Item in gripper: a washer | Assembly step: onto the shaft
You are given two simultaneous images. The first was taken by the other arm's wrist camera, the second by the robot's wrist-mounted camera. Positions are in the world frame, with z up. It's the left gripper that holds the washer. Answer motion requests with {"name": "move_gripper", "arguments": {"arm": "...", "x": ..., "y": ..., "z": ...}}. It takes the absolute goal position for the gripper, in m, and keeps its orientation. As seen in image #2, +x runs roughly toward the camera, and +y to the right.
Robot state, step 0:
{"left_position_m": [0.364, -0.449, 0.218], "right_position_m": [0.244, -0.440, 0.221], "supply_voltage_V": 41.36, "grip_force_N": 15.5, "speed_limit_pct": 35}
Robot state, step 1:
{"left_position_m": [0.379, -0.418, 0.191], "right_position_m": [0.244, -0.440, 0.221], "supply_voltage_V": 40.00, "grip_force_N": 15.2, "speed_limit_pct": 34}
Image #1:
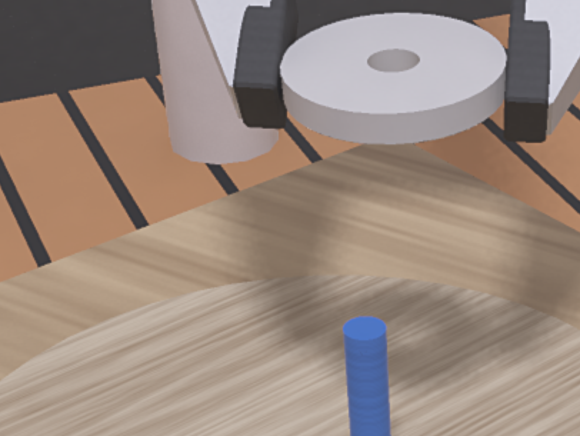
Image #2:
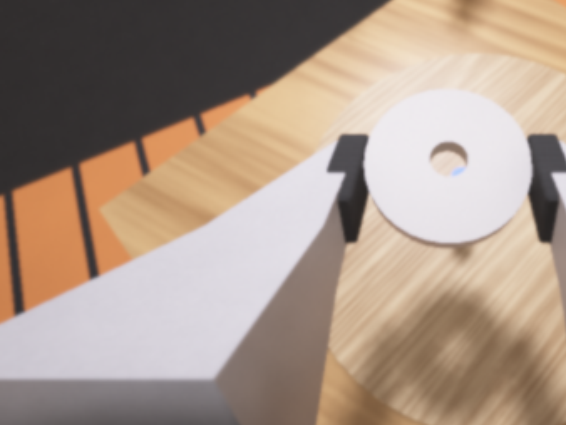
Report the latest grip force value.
15.2 N
